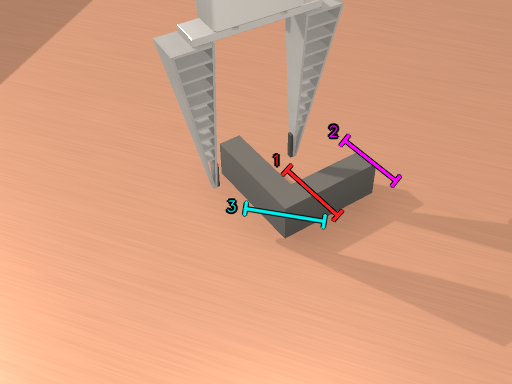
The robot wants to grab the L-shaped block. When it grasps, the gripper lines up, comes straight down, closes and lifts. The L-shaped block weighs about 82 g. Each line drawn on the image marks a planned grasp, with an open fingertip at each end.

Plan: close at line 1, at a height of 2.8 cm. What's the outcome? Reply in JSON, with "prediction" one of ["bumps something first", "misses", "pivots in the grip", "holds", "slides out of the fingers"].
{"prediction": "holds"}

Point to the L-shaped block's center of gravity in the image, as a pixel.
(292, 186)
